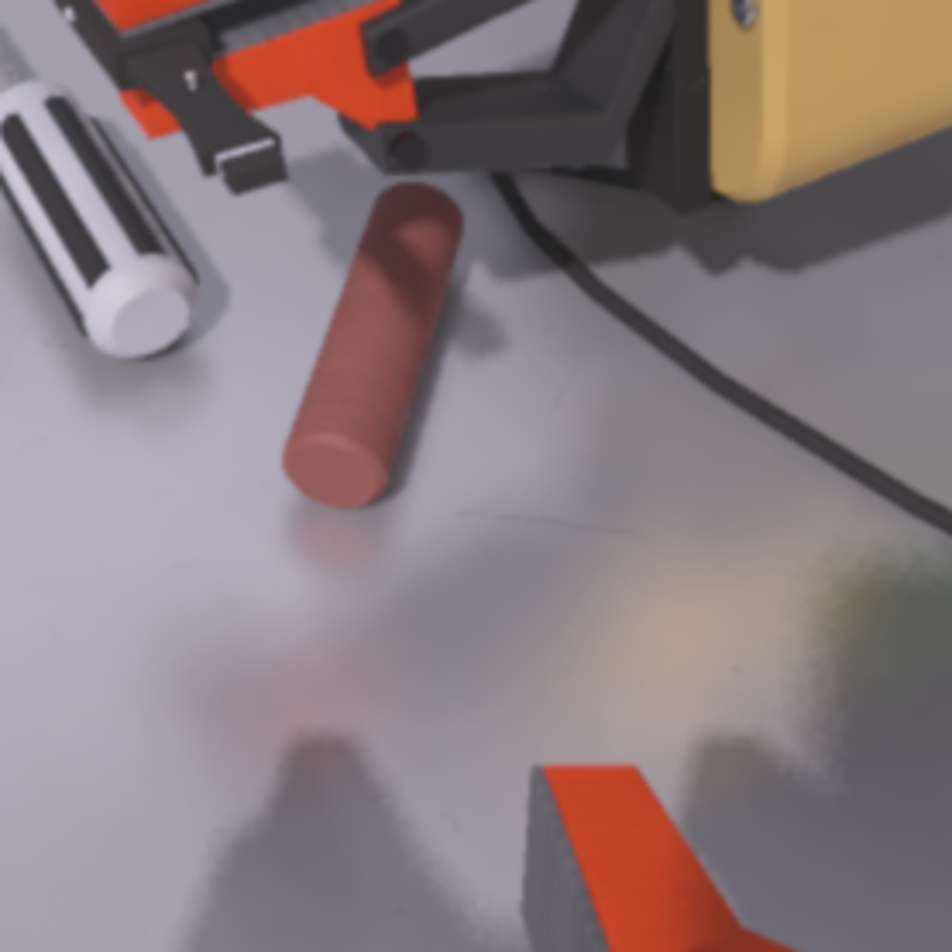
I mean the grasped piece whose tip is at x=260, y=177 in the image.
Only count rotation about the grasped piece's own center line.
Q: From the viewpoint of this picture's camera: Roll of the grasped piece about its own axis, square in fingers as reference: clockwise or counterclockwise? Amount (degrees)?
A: clockwise, 4 degrees
